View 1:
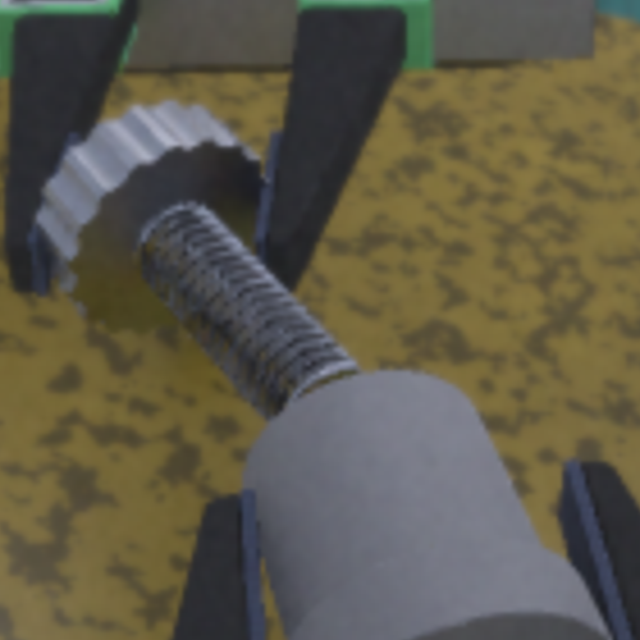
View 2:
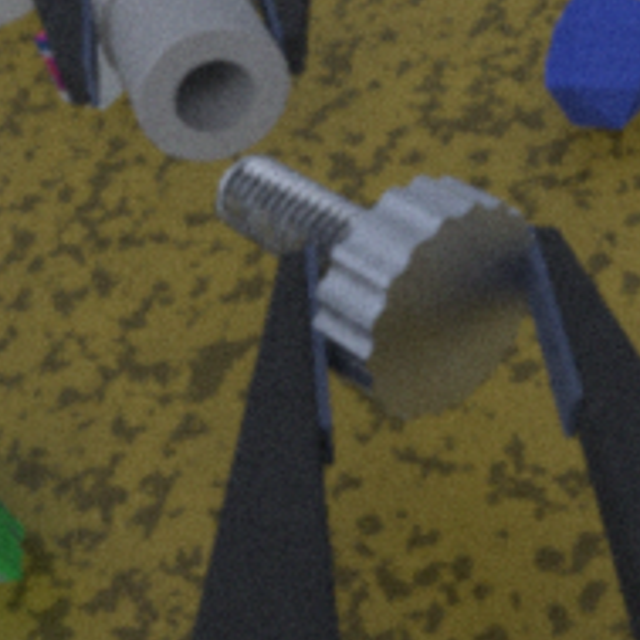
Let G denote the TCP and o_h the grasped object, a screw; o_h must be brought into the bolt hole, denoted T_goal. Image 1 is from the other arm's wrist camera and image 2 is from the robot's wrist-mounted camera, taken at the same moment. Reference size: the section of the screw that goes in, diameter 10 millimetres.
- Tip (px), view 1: [326, 409]
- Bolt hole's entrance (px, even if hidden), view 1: [363, 461]
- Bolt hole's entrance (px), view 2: [214, 96]
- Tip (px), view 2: [248, 191]
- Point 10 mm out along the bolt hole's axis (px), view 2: [236, 139]
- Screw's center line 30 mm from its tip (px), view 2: [424, 295]
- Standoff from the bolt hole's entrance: 12.9 mm
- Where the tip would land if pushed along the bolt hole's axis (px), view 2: [220, 133]
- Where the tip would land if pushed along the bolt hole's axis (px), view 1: [363, 509]
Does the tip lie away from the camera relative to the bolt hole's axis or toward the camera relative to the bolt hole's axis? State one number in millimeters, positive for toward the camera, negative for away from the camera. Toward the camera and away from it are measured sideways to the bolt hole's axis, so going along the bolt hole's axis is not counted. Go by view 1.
-5.6
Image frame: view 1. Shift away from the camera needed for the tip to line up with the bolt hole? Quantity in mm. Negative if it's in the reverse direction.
-5.6
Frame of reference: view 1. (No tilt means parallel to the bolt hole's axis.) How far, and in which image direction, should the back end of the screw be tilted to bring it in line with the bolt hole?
19° to the right
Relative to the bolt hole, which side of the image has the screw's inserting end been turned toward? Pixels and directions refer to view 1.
Right
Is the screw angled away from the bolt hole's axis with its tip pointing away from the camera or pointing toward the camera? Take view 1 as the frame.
Away
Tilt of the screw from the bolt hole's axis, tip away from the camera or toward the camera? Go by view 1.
Away
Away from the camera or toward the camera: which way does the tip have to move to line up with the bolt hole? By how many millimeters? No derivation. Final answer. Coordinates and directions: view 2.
Toward, 5.6 mm
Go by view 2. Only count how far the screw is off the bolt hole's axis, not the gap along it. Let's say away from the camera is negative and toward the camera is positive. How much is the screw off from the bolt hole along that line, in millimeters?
-5.6 mm
